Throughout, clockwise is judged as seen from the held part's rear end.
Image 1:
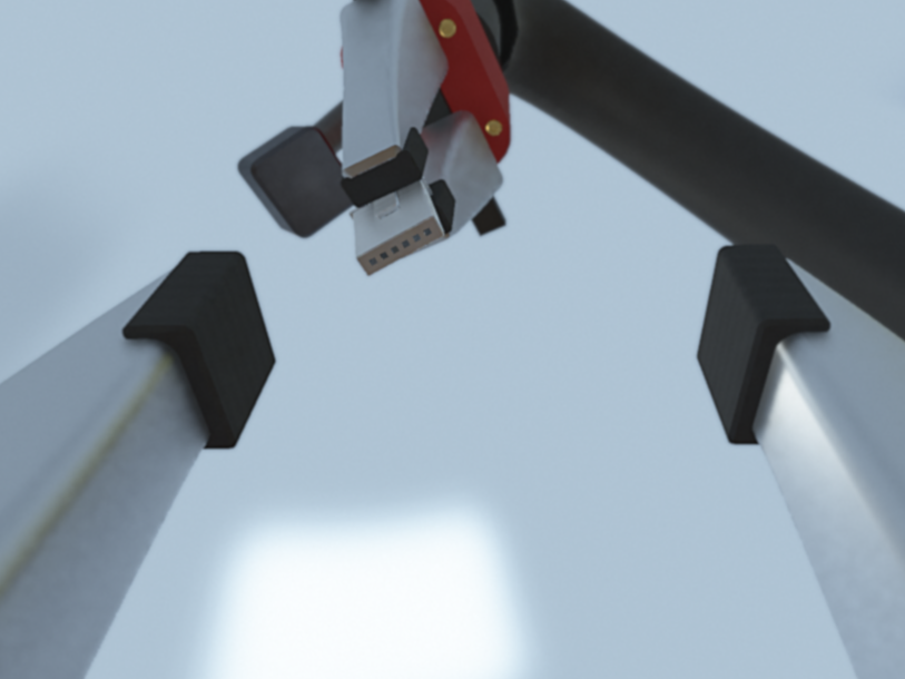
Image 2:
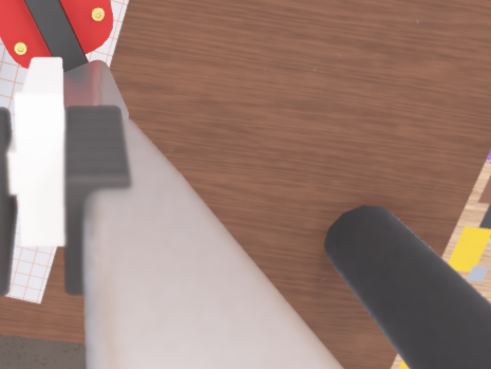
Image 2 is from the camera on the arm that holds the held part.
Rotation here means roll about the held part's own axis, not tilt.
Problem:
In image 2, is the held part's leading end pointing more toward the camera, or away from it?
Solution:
away
